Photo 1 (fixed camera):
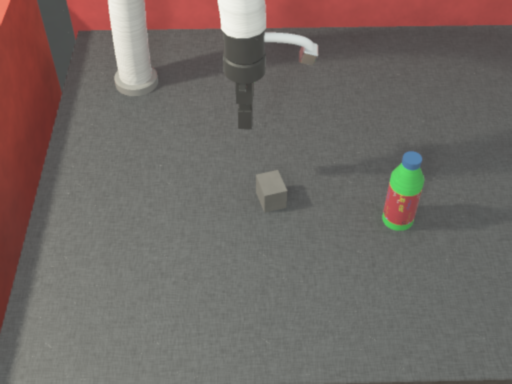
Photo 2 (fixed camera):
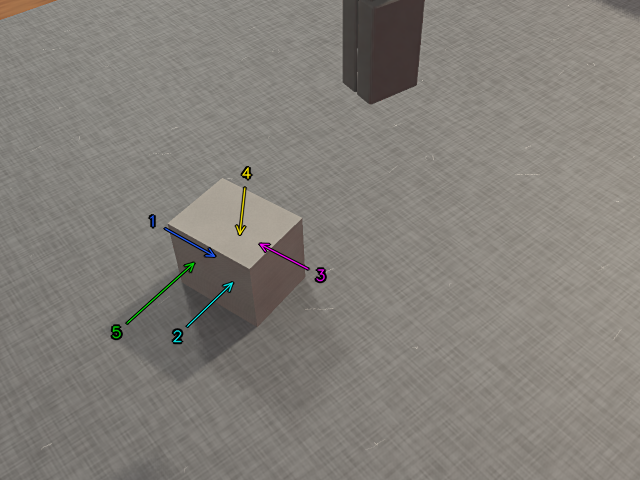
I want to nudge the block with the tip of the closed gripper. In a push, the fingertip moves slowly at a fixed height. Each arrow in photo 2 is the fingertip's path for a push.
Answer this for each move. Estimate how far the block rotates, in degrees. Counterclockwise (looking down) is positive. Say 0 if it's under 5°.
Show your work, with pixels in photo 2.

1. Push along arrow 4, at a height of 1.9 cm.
Center of mass: (239, 251)
Path: (244, 187) to (239, 234)
Looking along the push, its line passes 0.1 cm right of the center of mass.
The fingertip meets that side 36° from head-on, so it slides along it, and the force ends up right of the center of mass.
That turns it counterclockwise.
Answer: 22
